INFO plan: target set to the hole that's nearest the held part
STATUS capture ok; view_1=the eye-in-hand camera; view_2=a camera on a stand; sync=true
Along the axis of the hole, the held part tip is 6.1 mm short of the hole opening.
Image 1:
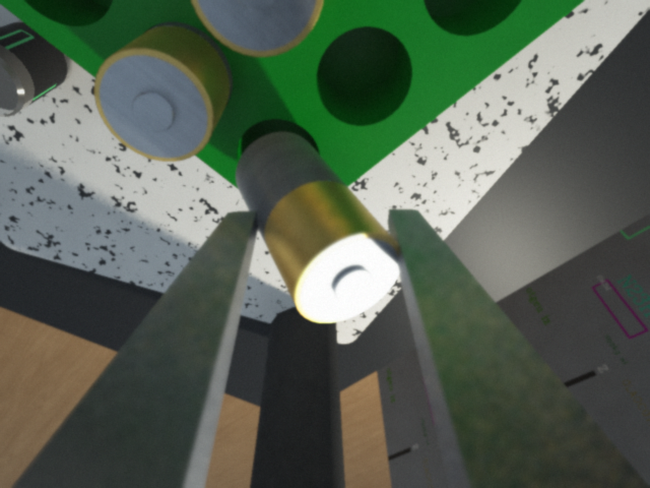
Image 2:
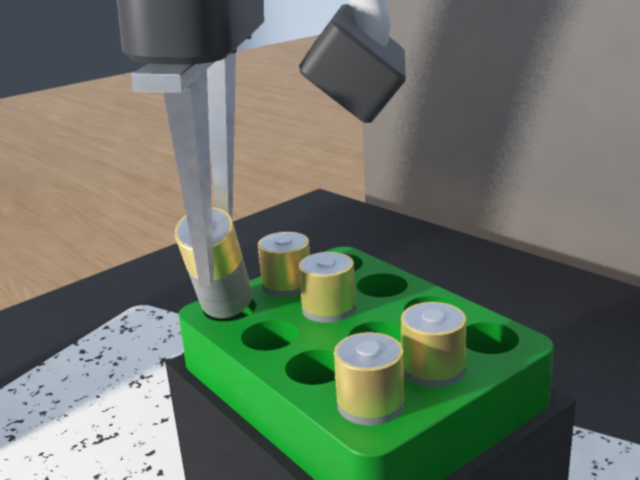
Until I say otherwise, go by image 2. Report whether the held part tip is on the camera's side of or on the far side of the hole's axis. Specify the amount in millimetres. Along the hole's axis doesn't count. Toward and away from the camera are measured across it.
0.2 mm to the far side
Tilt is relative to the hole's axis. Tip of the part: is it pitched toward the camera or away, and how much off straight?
Away, 22°
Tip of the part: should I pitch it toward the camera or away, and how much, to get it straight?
Toward, 22°
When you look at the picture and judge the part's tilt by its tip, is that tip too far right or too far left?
The tip is too far right.
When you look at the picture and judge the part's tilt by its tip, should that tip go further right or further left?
The tip should go further left.
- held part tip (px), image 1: (277, 171)
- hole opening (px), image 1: (278, 159)
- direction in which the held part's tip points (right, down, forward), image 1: [-0.40, -0.61, 0.69]
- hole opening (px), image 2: (229, 307)
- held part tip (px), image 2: (226, 297)
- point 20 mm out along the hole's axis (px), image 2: (225, 271)
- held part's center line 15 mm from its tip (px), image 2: (220, 277)
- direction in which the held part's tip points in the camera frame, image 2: [0.10, 0.68, 0.73]
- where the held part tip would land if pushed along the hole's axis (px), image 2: (227, 307)
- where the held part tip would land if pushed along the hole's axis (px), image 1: (278, 162)
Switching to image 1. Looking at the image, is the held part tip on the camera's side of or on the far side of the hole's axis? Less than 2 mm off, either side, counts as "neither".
neither
